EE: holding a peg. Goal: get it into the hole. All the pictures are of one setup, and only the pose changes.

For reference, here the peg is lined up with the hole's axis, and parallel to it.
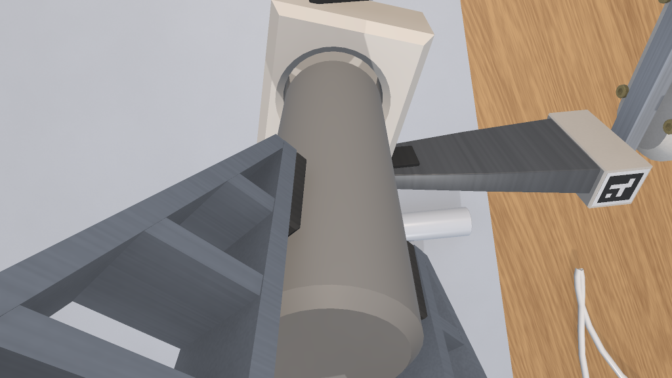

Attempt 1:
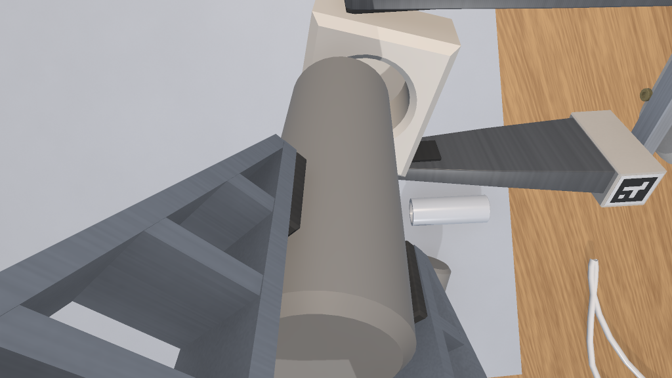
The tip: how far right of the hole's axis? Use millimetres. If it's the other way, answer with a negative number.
-7
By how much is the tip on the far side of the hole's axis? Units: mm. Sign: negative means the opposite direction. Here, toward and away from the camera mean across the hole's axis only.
-7
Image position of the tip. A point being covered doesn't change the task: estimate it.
(340, 99)

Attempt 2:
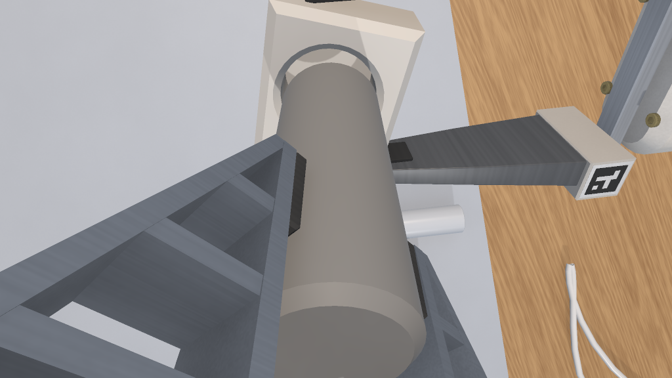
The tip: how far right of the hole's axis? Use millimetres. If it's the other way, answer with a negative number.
0
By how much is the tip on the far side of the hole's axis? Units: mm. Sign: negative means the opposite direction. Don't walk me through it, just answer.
0
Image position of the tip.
(330, 105)

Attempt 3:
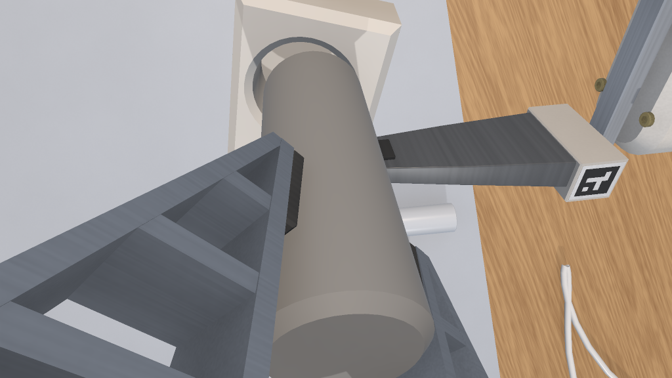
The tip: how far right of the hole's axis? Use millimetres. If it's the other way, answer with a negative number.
3
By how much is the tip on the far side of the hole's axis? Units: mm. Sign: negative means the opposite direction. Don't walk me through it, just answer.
-1
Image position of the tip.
(312, 94)

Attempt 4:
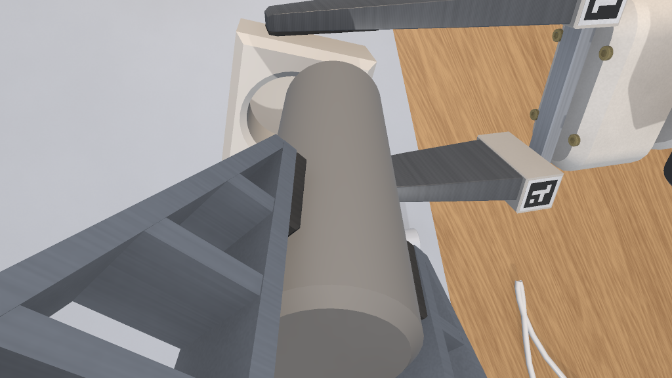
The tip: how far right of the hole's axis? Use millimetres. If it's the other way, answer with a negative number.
13
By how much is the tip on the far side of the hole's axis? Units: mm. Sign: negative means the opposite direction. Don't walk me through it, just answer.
-8
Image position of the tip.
(333, 103)
